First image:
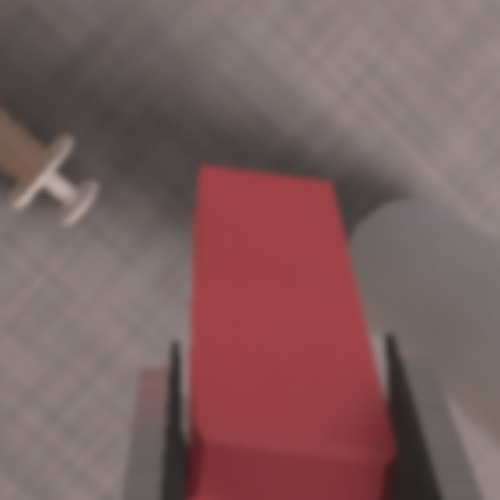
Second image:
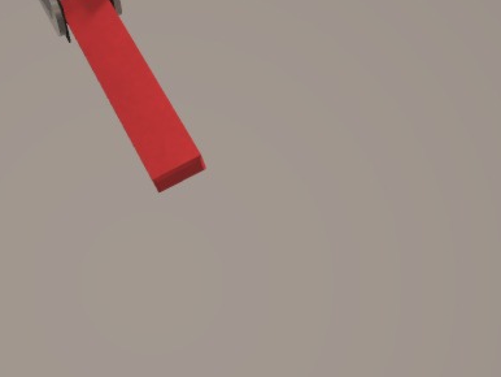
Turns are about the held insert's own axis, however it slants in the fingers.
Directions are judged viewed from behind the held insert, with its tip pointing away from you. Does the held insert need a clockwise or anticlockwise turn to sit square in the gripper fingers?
Anticlockwise
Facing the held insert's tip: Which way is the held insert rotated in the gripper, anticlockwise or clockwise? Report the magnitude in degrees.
10° anticlockwise
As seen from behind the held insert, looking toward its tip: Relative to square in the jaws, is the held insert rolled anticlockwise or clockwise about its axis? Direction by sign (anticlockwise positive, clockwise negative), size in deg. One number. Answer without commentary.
-10
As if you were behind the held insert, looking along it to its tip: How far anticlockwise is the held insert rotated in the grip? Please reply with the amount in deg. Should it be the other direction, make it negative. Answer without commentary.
-10
